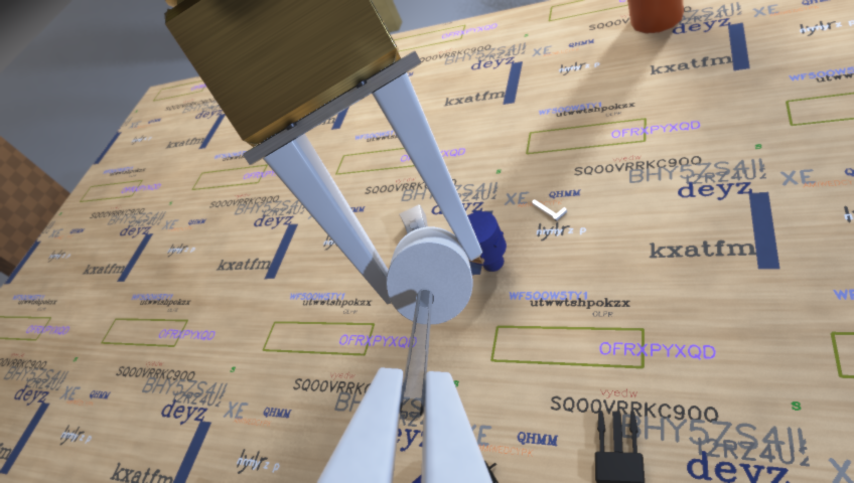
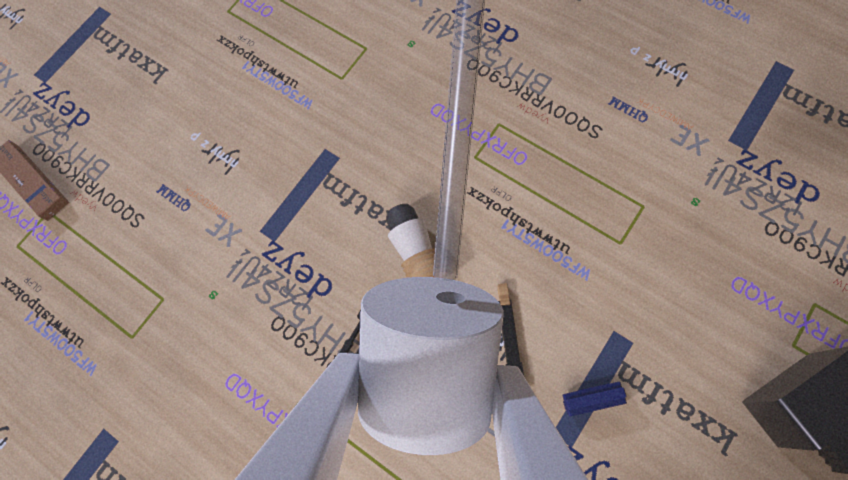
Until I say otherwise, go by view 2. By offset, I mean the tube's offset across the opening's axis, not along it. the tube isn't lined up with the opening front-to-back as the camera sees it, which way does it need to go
back, away from the camera
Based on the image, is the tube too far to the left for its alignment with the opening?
Yes
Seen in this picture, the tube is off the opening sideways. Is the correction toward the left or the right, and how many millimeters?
Toward the right, 2 mm
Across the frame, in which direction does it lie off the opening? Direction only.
left
